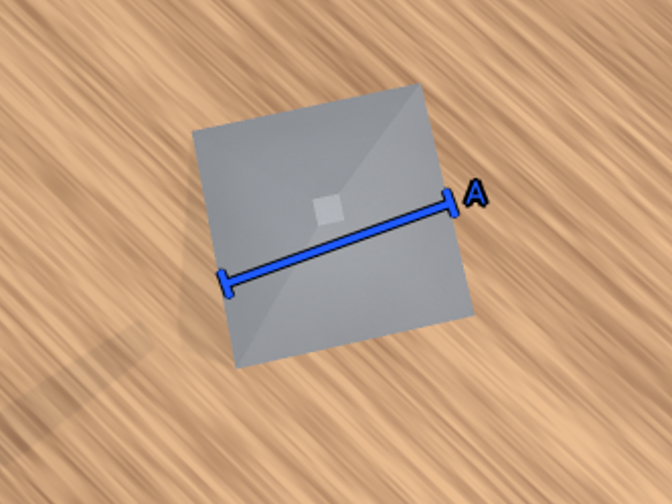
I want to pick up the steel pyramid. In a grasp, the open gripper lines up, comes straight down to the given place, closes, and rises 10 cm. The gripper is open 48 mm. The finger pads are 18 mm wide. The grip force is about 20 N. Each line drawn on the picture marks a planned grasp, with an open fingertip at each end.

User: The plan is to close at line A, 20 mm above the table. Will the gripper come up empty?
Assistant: Yes
